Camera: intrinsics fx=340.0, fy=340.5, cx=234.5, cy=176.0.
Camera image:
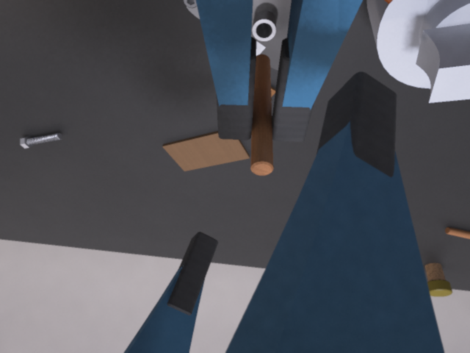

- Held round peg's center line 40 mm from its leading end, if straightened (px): [254, 143]
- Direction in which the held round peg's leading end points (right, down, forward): [0.04, -0.81, 0.58]
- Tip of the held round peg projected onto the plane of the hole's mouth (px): [264, 28]
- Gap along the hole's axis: 21.2 mm
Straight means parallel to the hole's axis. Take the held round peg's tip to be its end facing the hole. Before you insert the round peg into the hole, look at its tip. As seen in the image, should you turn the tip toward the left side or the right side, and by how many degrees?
The right side, 3 degrees
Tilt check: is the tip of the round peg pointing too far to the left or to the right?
left
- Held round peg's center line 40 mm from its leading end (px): [261, 143]
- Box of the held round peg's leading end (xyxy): [254, 54, 268, 67]
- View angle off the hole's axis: 31°
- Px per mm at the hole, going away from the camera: 2.3
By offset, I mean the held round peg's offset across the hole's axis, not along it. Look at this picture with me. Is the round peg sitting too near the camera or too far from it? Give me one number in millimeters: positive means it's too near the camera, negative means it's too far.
+0.8 mm
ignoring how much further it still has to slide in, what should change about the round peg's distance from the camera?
make it farther
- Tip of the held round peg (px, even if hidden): [261, 60]
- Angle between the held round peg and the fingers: 90°
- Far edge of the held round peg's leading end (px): [261, 67]
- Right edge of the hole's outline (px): [272, 31]
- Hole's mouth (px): [264, 30]
